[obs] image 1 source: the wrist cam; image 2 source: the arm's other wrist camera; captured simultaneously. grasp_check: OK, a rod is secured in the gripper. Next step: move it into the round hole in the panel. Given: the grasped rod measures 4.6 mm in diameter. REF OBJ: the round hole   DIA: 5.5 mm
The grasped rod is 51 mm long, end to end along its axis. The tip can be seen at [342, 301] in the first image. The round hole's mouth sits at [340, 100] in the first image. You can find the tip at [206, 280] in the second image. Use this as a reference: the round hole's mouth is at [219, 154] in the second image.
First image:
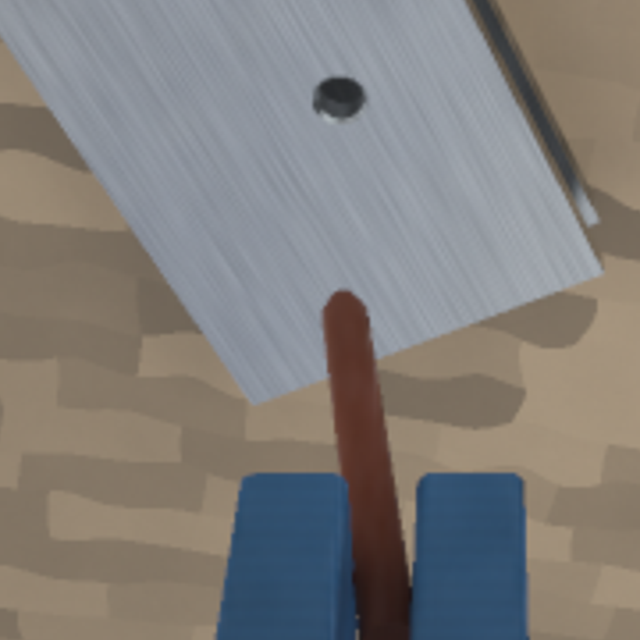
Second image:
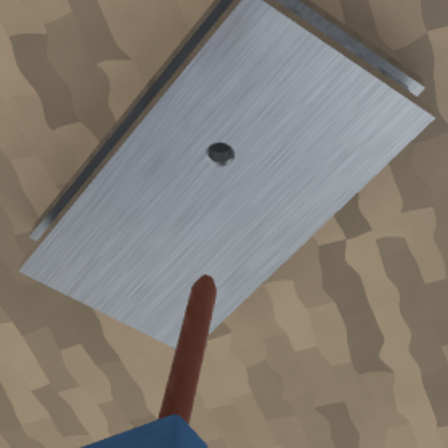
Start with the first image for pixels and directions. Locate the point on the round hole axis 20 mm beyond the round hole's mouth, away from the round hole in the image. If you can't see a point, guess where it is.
[328, 190]
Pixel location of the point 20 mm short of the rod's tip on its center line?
[358, 416]
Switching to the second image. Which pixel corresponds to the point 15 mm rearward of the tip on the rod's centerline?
[192, 341]
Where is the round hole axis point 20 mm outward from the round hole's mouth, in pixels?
[217, 214]
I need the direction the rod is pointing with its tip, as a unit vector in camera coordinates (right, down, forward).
[0.11, -0.45, 0.89]
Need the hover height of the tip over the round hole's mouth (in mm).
41
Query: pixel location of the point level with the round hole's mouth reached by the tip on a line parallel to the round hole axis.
[213, 145]
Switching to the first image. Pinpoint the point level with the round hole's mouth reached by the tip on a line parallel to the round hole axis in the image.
[364, 100]
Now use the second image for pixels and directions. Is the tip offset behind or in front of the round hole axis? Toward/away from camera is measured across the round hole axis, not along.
in front
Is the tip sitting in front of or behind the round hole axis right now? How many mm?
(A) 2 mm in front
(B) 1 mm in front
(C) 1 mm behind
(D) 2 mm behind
A
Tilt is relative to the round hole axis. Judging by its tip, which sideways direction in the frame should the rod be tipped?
Left
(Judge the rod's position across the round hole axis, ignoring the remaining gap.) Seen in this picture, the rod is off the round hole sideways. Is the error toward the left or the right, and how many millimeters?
Toward the left, 1 mm
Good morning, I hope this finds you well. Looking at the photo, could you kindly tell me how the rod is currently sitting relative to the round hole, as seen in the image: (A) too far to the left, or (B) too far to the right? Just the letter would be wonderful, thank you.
A
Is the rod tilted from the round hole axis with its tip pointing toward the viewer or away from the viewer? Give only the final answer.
away
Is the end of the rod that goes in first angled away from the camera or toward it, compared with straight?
away
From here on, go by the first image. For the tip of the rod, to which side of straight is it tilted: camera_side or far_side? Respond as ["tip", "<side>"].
["tip", "far_side"]
